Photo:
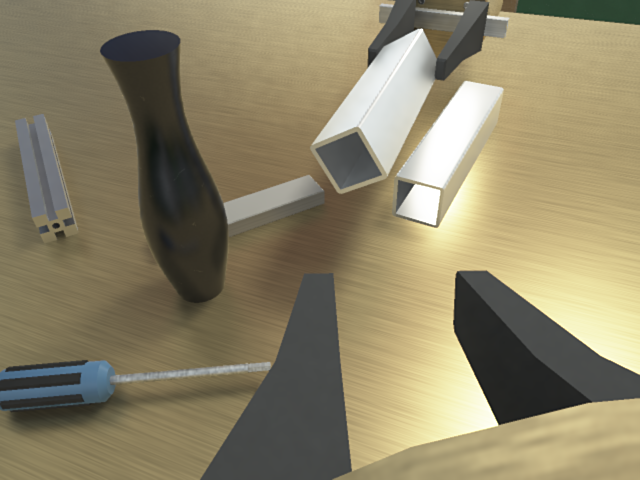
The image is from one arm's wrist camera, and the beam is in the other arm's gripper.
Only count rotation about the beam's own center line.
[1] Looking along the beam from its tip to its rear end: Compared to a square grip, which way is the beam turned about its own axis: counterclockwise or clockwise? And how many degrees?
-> 32 deg counterclockwise
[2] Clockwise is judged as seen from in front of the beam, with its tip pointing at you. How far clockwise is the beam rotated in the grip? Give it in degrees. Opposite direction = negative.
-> -32
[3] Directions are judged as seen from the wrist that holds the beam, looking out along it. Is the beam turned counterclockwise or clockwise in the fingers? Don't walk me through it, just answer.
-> Clockwise
